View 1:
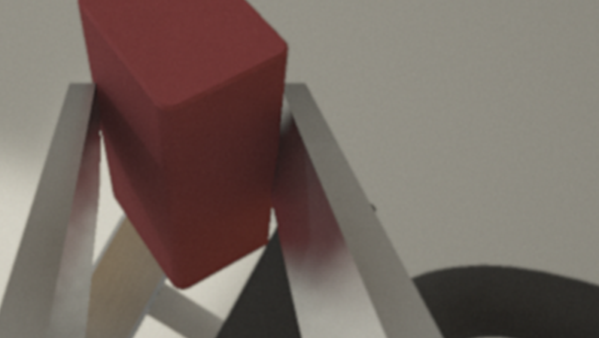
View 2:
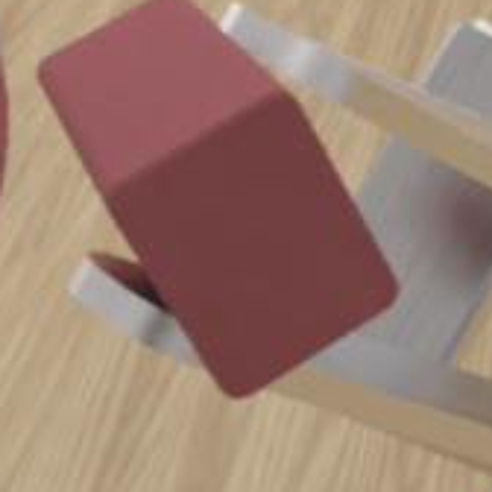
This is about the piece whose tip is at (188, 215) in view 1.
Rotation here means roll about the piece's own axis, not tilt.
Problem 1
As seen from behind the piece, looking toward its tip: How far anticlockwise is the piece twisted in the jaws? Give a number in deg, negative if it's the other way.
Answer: 30.0

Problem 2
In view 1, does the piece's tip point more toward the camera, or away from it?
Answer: away

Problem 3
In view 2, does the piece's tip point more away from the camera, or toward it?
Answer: toward

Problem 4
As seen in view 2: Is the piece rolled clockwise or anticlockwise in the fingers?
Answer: clockwise
